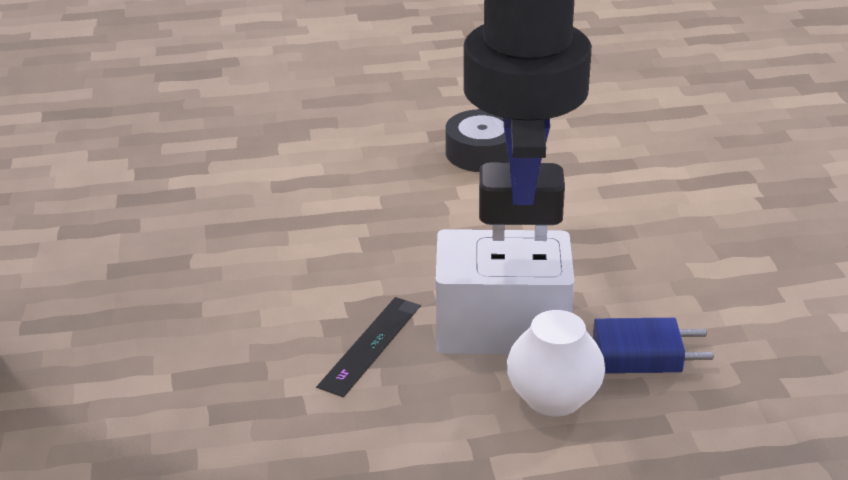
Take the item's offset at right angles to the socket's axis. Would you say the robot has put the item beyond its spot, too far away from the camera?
No
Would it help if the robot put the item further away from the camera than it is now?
Yes
